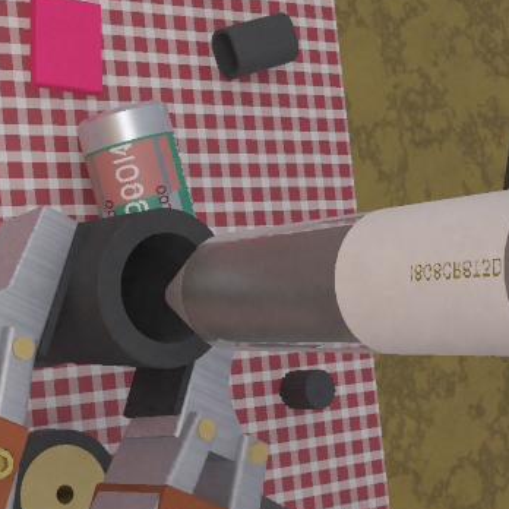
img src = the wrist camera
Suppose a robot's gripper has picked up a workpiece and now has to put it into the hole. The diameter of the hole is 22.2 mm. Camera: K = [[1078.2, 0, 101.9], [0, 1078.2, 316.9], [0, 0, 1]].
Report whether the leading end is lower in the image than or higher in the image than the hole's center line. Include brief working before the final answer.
Leading end at (176, 295), hole at (168, 287)
Gap along the axis ≈ 4.6 mm
Pushed straight in, it lands at (163, 296)
Its miss has a component of 8.0 px toward the bottom of the picture
Scale that way ≈ 5.01 px/mm
Offset = 8.0 / 5.01 = 1.6 mm
Final answer: Lower

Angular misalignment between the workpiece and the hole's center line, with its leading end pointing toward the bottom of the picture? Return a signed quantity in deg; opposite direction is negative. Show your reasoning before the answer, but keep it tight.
Leading end at (176, 295)
50 mm back along its center line: (345, 284)
If it were straight, that would be at (354, 285)
The difference has a component of 2.1 px toward the top of the picture
At about 6.46 px/mm, that's 2.1 / 6.46 = 0.3 mm
Its tail end leans asin(0.3 / 50) = 0° that way
Final answer: 0

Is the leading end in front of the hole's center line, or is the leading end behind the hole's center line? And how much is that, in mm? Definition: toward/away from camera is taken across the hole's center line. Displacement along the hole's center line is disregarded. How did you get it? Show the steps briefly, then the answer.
Leading end at (176, 295), hole at (168, 287)
Gap along the axis ≈ 4.6 mm
Pushed straight in, it lands at (163, 296)
Its miss has a component of 5.1 px toward the viewer
Scale that way ≈ 4.21 px/mm
Offset = 5.1 / 4.21 = 1.2 mm
Final answer: 1.2 mm in front

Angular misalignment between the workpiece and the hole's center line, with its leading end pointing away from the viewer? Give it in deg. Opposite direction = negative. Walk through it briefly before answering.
Leading end at (176, 295)
50 mm back along its center line: (345, 284)
If it were straight, that would be at (354, 285)
The difference has a component of 9.5 px toward the viewer
At about 4.89 px/mm, that's 9.5 / 4.89 = 1.9 mm
Its tail end leans asin(1.9 / 50) = 2° that way, so its leading end points away from the viewer
Final answer: 2

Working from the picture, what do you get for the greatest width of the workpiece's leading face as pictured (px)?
27

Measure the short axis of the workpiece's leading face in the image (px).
23

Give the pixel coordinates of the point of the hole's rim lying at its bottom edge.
(171, 343)
